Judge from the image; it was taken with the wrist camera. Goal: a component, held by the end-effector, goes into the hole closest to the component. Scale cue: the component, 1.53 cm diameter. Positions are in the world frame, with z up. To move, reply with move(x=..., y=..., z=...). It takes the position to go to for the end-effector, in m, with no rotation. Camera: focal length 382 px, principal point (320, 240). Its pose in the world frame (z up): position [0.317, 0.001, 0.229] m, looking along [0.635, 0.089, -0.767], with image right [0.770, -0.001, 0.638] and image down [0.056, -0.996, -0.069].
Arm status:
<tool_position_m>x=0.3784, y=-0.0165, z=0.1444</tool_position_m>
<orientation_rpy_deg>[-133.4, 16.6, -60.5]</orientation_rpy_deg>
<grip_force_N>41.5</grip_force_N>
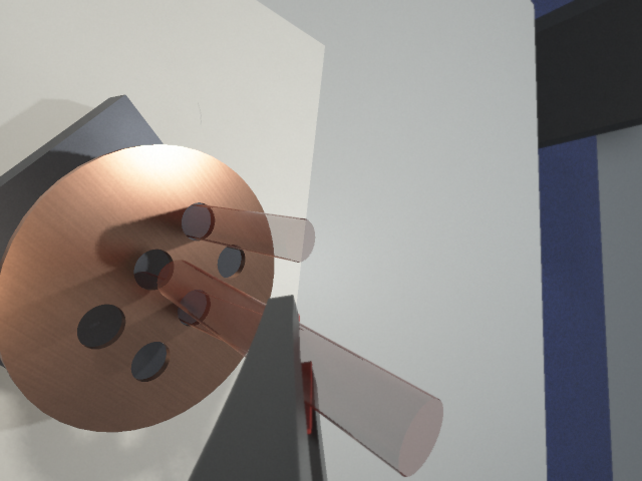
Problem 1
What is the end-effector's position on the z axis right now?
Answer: 0.1444
